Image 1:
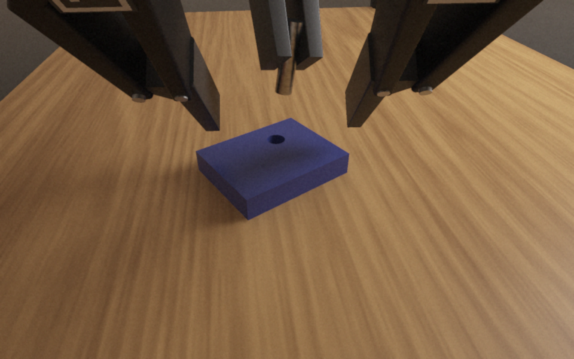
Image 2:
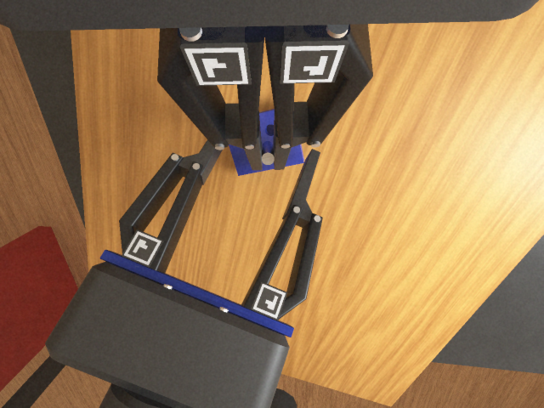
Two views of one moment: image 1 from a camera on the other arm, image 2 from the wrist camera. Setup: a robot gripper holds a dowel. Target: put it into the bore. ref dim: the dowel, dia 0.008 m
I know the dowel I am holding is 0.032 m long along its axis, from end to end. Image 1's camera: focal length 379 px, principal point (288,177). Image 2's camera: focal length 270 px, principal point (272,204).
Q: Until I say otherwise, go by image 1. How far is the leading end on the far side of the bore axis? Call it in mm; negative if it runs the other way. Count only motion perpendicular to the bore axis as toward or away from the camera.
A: -5
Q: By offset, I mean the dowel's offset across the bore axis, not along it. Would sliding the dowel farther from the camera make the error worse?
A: No
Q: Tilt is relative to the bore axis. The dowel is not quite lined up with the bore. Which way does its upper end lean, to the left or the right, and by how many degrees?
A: To the right, 8.3°
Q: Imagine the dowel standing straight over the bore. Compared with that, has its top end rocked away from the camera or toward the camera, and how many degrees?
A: Away from the camera, 3.2 degrees.
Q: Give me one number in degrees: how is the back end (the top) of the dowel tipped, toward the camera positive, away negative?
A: -3.2°
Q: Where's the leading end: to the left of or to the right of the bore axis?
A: right
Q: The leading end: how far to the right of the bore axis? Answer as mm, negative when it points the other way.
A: 4
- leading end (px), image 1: (283,92)
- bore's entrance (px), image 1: (276,139)
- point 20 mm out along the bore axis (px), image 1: (275,104)
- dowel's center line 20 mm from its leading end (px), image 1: (289,48)
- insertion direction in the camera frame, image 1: [0.00, 0.81, 0.59]
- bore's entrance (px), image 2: (270,130)
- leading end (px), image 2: (267,146)
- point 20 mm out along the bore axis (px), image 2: (267,135)
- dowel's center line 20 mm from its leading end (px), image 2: (267,153)
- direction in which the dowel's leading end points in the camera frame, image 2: [-0.02, -0.44, 0.90]
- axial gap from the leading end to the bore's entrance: 29 mm
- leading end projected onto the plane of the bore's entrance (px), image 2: (272,138)
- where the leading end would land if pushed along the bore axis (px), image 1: (283,144)
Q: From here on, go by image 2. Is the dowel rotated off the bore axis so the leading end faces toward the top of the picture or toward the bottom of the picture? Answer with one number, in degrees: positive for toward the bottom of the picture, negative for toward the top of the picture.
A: -0.1
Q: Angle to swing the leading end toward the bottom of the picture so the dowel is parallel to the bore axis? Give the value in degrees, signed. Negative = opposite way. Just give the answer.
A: 0.1
